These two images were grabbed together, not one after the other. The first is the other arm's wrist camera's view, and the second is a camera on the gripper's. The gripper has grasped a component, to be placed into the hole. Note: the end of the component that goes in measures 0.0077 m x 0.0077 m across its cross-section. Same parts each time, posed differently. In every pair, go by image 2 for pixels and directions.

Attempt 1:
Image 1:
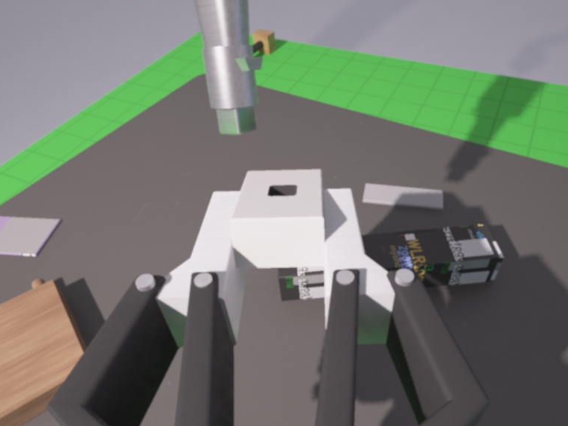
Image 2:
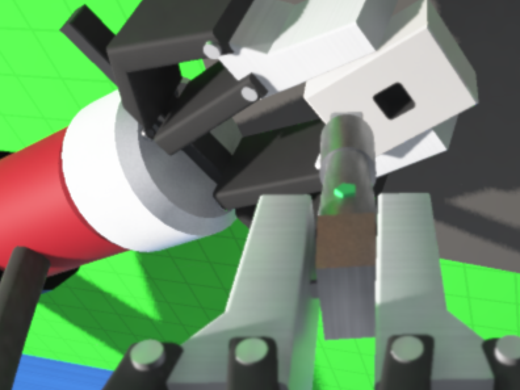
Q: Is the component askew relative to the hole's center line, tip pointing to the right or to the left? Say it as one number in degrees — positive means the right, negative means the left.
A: -4
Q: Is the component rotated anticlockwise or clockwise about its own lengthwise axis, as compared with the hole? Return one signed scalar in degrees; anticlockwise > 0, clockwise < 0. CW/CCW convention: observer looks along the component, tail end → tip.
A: -32
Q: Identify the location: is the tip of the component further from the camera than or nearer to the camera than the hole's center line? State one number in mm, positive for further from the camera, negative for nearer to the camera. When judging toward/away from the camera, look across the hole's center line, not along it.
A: -5.0
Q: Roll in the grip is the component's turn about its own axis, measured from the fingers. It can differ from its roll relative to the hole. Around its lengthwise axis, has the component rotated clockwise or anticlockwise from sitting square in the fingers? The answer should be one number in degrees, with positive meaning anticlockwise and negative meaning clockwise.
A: 0
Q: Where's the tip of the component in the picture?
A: [347, 125]
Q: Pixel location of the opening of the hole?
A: [394, 101]
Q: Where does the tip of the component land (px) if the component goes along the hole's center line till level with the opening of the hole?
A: [352, 80]

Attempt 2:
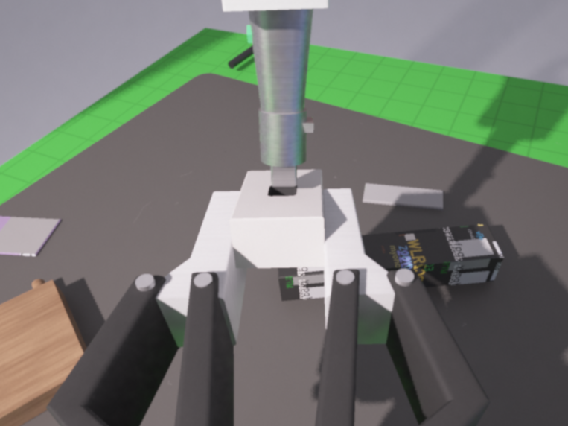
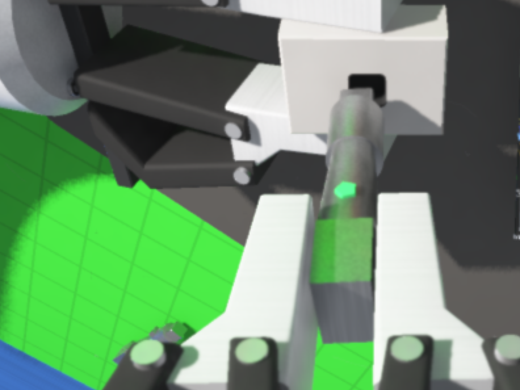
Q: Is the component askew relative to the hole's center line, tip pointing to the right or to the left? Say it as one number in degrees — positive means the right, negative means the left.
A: 0
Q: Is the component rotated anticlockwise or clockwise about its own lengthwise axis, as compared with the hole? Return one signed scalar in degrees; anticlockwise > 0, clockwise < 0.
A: 4
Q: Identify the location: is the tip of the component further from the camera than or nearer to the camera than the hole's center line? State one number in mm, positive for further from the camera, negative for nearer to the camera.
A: 1.0
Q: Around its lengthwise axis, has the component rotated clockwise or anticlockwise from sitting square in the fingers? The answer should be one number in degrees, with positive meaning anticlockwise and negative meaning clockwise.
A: 2
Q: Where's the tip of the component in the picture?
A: [357, 102]
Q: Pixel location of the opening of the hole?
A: [367, 90]
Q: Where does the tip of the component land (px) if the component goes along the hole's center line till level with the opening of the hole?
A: [358, 93]

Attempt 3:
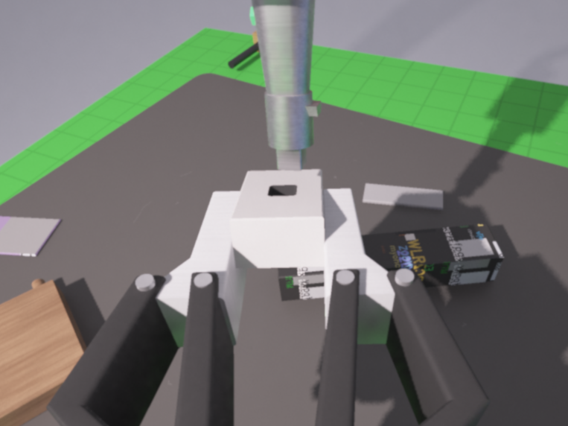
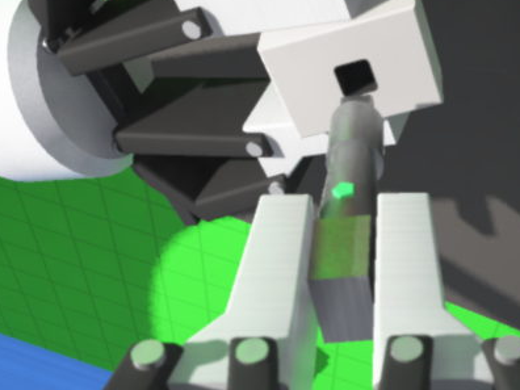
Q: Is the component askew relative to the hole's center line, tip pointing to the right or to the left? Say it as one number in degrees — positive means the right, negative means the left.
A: 0
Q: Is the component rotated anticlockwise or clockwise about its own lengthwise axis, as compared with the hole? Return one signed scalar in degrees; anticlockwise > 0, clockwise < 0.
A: -11
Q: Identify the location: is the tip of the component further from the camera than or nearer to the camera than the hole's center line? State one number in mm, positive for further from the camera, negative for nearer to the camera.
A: 3.3
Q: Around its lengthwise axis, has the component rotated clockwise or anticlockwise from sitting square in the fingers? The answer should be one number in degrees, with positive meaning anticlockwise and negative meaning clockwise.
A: 5
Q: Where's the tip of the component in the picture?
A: [358, 109]
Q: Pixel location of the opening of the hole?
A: [356, 78]
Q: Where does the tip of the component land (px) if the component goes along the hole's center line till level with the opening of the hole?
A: [359, 91]

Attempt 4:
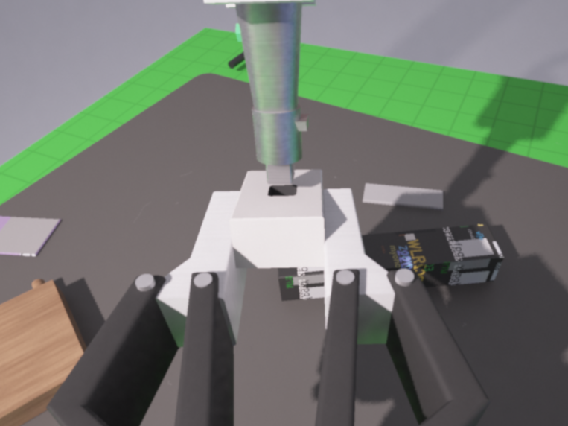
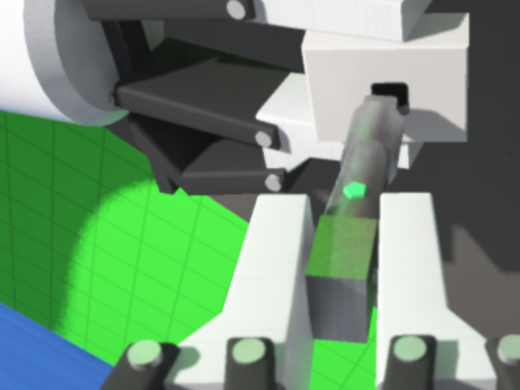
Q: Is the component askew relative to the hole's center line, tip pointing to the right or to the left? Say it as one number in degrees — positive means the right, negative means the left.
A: 2
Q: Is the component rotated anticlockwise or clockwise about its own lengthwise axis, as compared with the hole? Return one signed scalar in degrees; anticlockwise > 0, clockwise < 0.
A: -4
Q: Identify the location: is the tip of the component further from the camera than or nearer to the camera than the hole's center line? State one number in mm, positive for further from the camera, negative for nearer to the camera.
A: 0.3
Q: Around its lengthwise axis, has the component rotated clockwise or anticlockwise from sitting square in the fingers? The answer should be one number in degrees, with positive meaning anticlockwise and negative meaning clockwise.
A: -2
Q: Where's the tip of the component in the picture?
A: [380, 109]
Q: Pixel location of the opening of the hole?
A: [390, 99]
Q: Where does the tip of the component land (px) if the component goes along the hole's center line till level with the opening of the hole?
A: [382, 99]
